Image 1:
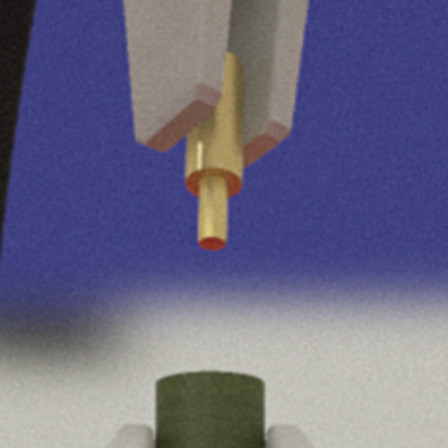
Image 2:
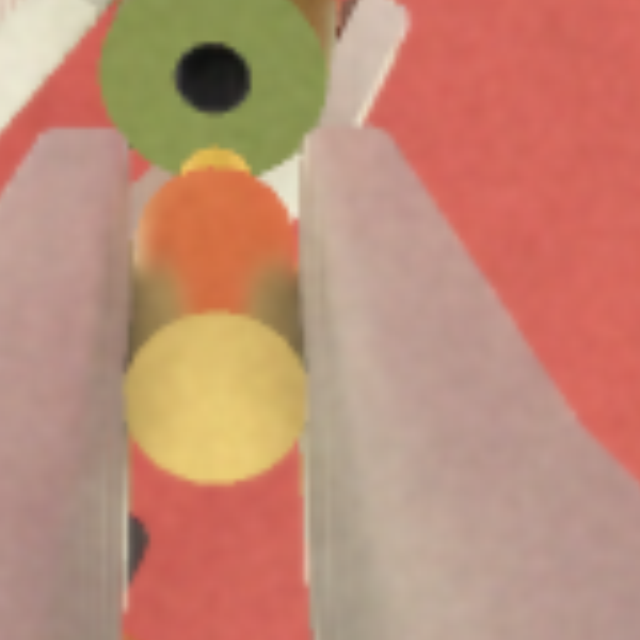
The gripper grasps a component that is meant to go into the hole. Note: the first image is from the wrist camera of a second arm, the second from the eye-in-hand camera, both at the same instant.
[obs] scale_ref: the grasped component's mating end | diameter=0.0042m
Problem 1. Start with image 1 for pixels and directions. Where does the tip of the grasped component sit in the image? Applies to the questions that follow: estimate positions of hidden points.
[212, 243]
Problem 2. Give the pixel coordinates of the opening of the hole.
[210, 384]
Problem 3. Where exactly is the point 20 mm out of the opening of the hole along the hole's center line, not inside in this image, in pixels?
[209, 247]
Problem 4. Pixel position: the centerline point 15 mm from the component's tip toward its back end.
[214, 156]
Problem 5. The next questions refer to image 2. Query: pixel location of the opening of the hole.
[212, 78]
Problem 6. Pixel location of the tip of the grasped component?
[215, 180]
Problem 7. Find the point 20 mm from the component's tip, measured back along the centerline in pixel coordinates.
[215, 310]
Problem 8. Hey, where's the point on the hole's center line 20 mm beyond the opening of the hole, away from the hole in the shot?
[178, 206]
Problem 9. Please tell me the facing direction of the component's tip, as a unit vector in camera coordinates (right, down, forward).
[-0.04, -0.31, 0.95]
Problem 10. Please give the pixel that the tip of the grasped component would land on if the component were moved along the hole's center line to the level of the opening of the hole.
[249, 41]
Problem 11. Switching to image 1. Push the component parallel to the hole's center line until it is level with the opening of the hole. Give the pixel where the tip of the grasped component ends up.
[212, 390]
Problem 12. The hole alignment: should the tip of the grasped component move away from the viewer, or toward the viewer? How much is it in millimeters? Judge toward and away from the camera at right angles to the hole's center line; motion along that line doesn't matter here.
4 mm toward
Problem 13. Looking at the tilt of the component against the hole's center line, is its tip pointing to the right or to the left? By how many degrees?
1° left
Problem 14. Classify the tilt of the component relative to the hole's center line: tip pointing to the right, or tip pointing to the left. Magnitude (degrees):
1° left
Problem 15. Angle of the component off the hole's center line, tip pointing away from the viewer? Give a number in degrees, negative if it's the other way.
-8
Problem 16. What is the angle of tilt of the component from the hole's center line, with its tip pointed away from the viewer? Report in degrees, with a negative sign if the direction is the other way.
-8
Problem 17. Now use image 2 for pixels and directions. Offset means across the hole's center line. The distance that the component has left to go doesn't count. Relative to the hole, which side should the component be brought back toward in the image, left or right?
Left
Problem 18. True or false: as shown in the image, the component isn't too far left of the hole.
True
